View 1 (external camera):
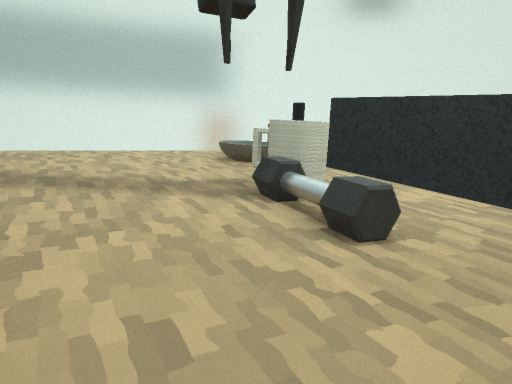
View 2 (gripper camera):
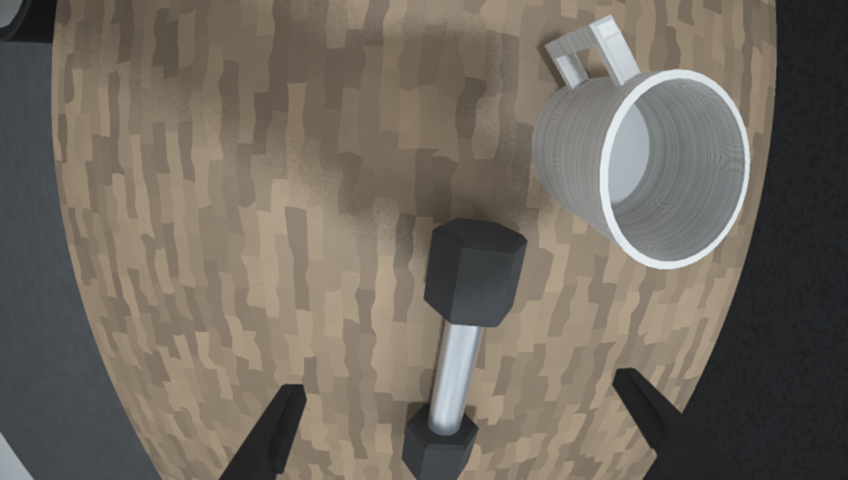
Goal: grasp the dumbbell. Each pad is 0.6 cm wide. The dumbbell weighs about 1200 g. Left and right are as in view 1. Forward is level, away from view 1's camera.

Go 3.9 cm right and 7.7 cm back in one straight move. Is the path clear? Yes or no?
Yes
